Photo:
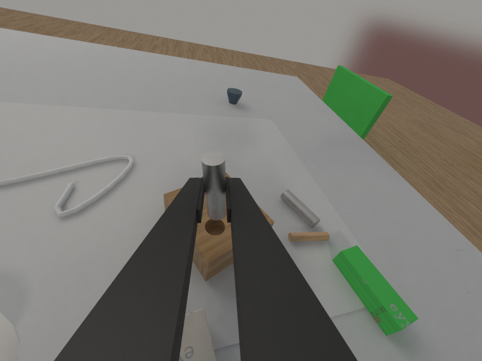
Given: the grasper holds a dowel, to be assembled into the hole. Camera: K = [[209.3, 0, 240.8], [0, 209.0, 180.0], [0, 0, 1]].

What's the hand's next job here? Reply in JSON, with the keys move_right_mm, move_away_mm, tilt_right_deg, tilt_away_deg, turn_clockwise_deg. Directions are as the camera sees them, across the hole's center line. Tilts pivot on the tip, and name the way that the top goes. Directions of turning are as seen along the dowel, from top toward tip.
{"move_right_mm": 0.5, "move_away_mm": 2.6, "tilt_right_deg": 9, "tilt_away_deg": 1, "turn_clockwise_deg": 0}
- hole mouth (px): (215, 226)
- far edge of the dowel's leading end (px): (218, 205)
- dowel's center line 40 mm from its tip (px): (213, 163)
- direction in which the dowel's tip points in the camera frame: [-0.04, 0.73, 0.68]
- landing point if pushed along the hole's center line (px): (213, 229)
